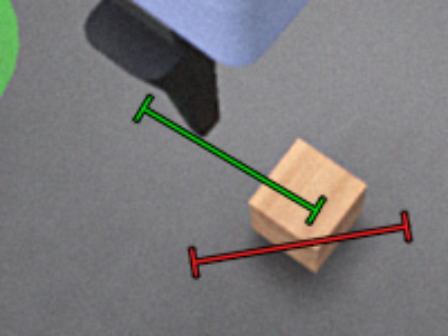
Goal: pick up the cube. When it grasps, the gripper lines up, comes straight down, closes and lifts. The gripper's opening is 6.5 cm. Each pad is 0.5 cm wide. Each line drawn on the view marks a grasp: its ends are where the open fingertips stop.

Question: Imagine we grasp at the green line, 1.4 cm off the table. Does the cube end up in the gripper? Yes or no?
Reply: No
